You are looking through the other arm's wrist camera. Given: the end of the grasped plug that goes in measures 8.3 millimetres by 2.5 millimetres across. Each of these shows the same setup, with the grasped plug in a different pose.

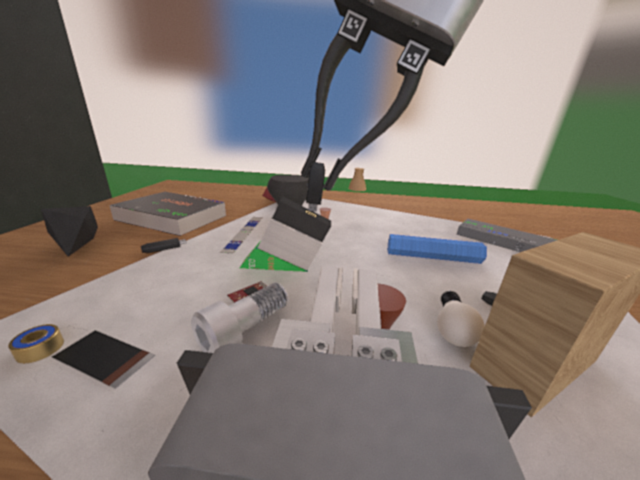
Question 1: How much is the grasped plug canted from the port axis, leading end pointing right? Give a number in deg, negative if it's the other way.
20
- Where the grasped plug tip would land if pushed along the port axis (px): [311, 213]
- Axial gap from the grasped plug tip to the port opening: 3.0 mm

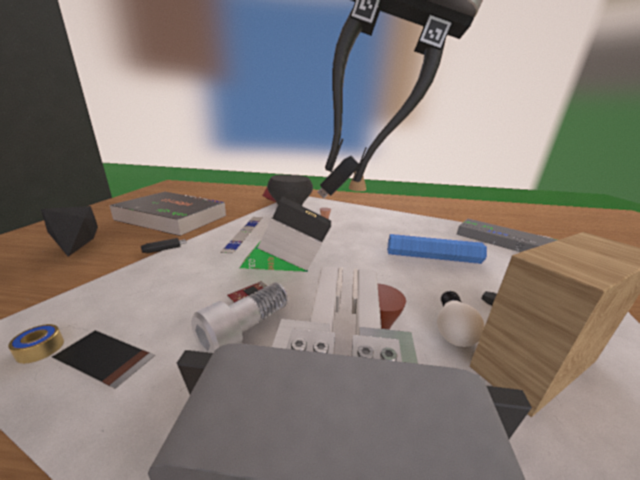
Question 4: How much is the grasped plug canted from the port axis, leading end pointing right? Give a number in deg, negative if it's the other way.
-15
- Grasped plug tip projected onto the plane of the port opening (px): [311, 213]
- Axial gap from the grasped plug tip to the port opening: 19.1 mm

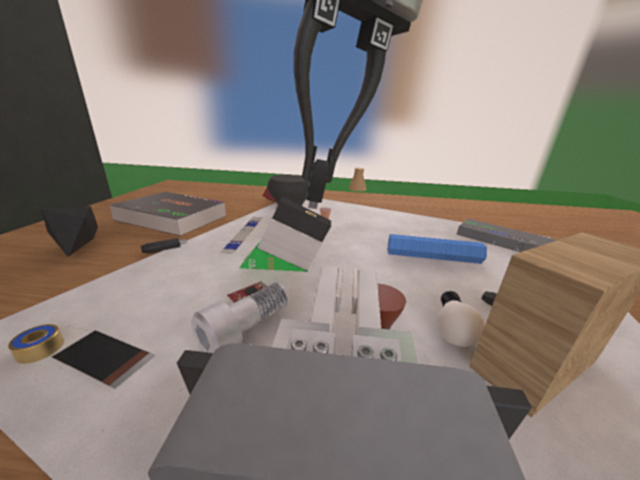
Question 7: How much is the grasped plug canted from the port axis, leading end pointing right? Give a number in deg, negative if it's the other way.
15
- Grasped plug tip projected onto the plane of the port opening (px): [309, 213]
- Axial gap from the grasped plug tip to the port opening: 5.7 mm

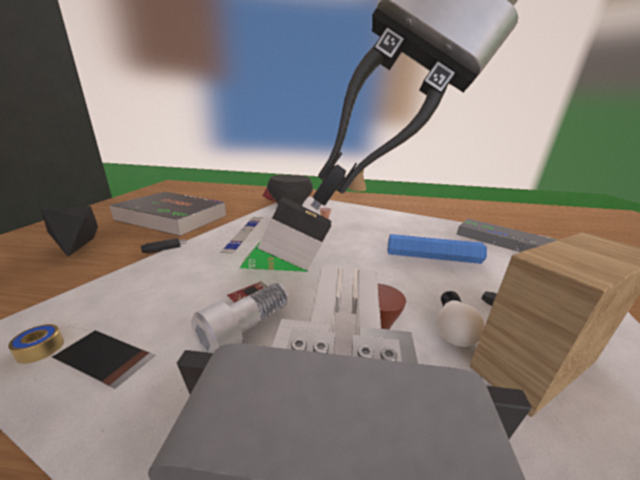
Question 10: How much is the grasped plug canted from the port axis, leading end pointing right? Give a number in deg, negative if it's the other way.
-7
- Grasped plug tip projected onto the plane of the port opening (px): [310, 214]
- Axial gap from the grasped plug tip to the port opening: 6.8 mm

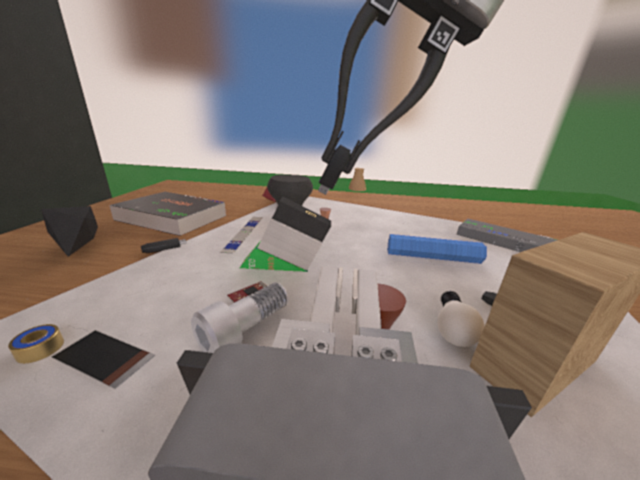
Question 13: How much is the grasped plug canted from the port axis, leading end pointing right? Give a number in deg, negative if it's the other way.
0
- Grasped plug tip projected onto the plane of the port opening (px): [310, 213]
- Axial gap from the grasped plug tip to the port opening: 22.0 mm

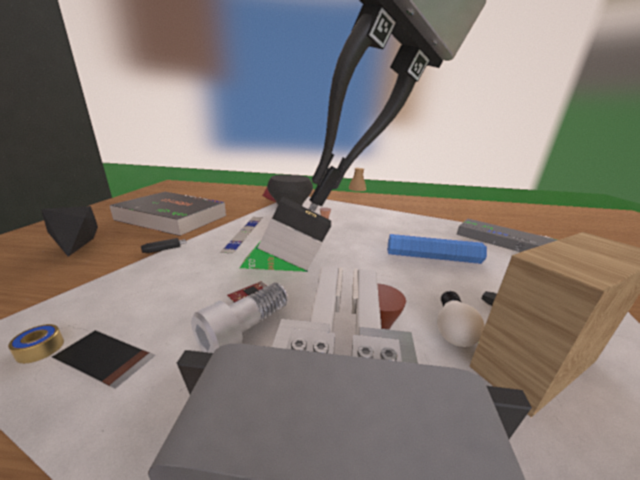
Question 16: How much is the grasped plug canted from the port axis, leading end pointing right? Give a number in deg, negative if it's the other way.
-3
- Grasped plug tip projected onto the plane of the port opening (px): [310, 212]
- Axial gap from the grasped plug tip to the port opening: 3.3 mm
